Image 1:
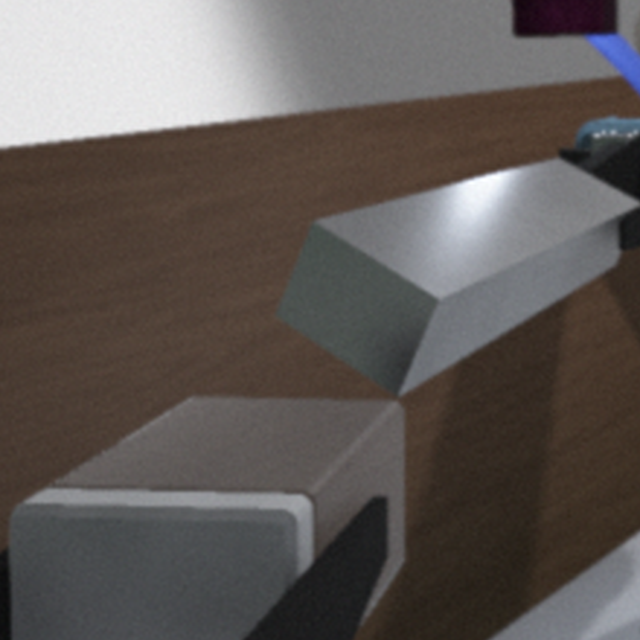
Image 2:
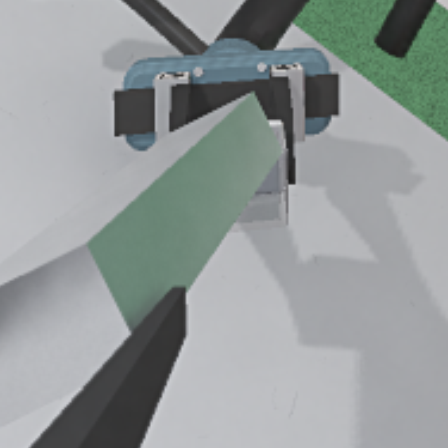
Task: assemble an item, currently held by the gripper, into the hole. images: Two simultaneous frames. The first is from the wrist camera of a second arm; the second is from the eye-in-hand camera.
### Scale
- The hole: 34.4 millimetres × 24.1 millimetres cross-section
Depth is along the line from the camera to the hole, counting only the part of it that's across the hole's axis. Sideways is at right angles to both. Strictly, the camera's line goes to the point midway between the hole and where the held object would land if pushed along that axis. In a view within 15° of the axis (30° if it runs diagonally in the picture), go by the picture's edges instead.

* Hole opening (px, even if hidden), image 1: [293, 482]
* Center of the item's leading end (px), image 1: [354, 307]
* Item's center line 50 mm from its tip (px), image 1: [480, 255]
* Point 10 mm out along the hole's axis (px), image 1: [319, 457]
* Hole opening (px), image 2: [232, 192]
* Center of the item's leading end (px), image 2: [224, 143]
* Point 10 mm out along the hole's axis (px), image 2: [231, 202]
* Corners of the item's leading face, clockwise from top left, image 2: [166, 134], [253, 91], [283, 151], [196, 194]
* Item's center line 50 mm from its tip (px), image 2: [171, 198]
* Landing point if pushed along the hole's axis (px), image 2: [227, 125]
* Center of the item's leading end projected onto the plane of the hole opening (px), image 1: [300, 343]
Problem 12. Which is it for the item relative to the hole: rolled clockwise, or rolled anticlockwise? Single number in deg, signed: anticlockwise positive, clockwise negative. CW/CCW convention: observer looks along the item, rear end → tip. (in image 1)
25.2
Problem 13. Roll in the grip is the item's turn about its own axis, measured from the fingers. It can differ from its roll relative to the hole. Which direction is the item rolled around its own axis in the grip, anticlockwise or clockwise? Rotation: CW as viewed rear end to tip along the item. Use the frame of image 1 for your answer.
Anticlockwise
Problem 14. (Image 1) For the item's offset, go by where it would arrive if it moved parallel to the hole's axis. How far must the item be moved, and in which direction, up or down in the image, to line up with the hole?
19 mm down
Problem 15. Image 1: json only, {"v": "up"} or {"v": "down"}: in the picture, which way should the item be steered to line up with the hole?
{"v": "down"}
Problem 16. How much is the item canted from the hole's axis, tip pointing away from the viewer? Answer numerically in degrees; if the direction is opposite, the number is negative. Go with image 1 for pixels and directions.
11.0
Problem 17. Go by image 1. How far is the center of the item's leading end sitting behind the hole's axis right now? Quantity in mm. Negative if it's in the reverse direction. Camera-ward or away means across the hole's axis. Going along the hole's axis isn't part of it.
-17
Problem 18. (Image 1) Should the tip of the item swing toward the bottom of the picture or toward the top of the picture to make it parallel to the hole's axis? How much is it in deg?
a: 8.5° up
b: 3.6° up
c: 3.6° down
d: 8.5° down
d
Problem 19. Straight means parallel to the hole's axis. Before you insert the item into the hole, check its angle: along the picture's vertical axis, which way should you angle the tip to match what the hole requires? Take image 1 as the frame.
Down
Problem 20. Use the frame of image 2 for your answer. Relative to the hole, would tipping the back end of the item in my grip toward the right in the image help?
Yes
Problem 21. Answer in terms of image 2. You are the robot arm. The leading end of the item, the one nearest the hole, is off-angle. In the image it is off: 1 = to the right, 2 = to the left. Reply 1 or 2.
1
